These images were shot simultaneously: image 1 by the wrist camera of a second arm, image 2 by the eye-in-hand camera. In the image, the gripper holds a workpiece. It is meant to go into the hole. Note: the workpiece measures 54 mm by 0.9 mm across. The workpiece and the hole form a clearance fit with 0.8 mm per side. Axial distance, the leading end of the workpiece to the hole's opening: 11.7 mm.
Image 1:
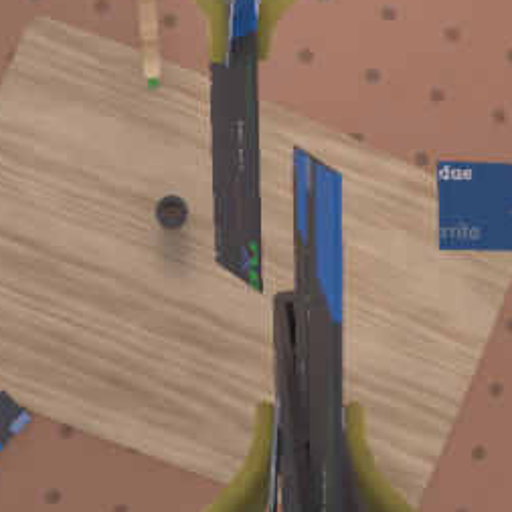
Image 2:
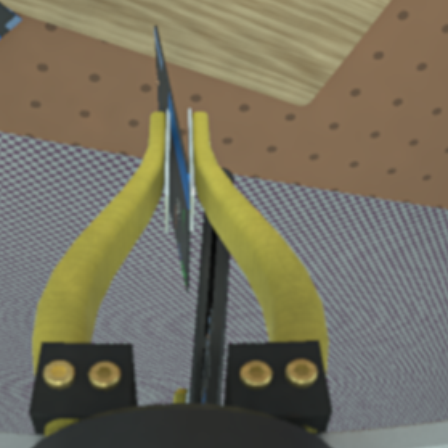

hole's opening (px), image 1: (292, 321)
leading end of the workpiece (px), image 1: (236, 276)
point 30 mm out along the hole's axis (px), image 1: (290, 218)
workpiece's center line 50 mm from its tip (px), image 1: (232, 107)
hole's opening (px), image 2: (212, 268)
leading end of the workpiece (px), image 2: (174, 227)
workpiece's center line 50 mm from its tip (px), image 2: (172, 162)
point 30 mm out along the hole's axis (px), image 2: (215, 237)
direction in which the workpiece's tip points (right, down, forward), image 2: [0.00, 0.57, 0.82]
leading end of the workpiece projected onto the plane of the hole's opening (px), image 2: (174, 239)
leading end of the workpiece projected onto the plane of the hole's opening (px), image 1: (238, 314)

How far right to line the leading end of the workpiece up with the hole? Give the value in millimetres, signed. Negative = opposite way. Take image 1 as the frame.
15.8

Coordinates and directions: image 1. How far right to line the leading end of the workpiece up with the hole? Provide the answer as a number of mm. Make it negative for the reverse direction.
15.8

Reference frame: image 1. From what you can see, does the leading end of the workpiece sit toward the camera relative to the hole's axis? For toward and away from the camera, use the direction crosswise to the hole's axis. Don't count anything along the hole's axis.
no

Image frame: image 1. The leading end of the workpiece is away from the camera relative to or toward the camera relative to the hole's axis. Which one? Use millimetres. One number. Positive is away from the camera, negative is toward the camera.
11.1

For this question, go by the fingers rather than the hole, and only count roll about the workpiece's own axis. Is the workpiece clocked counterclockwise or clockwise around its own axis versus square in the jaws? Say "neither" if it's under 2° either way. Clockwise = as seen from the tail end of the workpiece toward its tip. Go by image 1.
counterclockwise

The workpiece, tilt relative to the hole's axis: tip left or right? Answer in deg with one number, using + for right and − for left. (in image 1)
0

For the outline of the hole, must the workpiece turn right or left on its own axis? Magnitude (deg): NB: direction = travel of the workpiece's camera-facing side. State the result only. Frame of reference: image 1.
left, 15°
